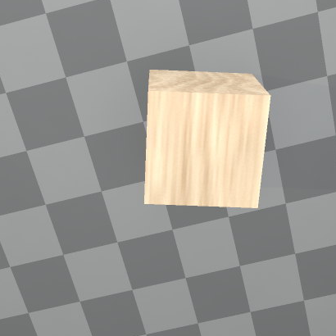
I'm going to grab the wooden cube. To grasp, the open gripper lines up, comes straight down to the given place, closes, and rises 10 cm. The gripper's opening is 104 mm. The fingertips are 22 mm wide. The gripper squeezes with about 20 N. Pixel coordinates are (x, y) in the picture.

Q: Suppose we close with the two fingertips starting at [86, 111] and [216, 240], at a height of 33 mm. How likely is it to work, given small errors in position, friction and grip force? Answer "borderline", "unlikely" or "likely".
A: unlikely
